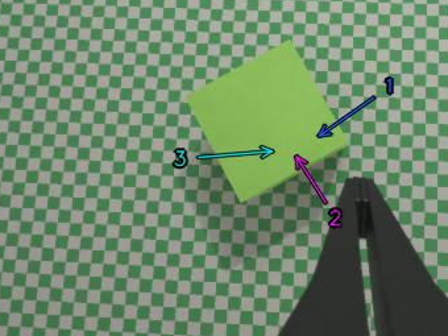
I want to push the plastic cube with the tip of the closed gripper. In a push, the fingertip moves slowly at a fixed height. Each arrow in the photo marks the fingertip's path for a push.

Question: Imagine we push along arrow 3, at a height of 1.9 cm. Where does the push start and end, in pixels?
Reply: From (198, 157) to (272, 151)

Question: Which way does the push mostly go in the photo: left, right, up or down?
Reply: right

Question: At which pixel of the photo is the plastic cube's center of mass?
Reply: (274, 125)

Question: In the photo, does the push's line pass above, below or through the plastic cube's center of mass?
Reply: Below it

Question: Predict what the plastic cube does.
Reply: It slides, and turns counterclockwise by about 20° (seen from above).
